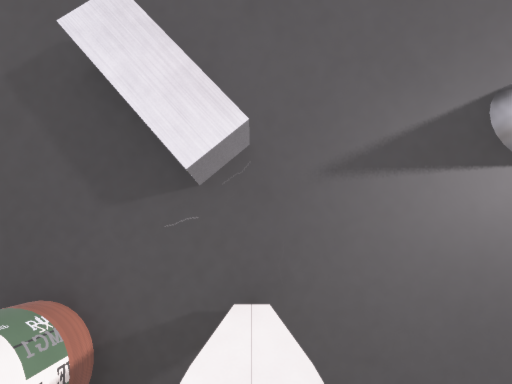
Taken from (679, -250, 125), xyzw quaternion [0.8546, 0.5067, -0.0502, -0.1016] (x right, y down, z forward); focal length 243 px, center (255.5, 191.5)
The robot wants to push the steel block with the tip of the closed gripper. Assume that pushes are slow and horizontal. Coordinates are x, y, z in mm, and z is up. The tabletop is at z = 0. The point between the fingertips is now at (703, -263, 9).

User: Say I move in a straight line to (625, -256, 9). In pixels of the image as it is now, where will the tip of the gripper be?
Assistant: (190, 157)

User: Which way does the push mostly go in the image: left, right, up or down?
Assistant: up

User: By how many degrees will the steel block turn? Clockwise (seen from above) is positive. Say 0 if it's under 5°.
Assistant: 0

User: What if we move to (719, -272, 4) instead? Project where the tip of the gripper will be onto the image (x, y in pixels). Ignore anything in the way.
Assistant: (250, 354)
